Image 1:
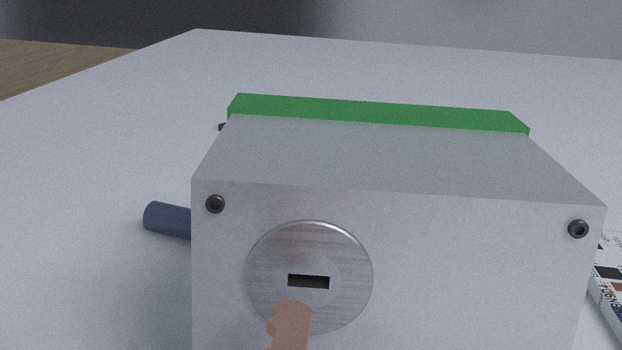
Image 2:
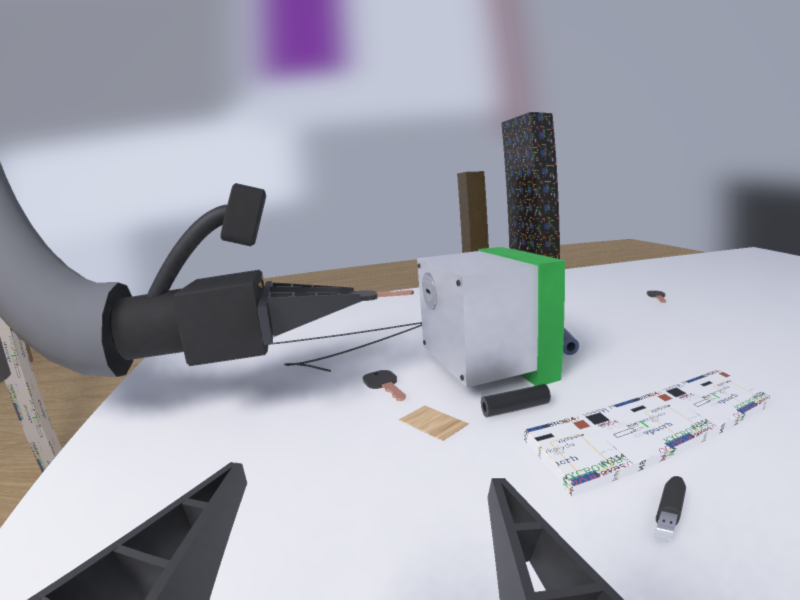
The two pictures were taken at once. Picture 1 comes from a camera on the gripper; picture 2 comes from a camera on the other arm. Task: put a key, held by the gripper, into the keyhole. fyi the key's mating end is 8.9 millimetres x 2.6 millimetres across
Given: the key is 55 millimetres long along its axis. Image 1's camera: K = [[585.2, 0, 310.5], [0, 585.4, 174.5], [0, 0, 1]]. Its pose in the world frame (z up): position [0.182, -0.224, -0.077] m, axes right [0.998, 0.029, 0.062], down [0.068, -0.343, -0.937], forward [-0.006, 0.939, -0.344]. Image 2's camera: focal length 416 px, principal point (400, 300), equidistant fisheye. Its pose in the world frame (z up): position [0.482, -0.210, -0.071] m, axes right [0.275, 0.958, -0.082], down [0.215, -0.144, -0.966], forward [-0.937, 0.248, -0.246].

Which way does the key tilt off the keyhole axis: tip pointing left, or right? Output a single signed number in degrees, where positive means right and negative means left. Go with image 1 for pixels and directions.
3
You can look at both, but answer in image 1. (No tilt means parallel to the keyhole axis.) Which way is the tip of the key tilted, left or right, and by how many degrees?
Right, 3 degrees
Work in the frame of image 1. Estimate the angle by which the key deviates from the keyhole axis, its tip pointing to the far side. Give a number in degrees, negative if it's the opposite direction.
4
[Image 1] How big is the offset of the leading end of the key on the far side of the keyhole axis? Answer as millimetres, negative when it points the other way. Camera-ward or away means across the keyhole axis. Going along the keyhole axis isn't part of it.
0
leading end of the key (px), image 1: (292, 305)
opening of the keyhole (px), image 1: (308, 281)
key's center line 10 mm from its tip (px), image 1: (286, 330)
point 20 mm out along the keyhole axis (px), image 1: (305, 333)
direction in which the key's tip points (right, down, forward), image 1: [0.08, -0.28, 0.96]
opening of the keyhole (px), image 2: (428, 291)
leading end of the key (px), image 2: (413, 292)
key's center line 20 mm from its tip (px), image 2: (388, 293)
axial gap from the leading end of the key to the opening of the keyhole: 11 mm
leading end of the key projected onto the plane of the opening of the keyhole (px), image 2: (426, 290)
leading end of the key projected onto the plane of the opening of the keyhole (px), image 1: (294, 278)
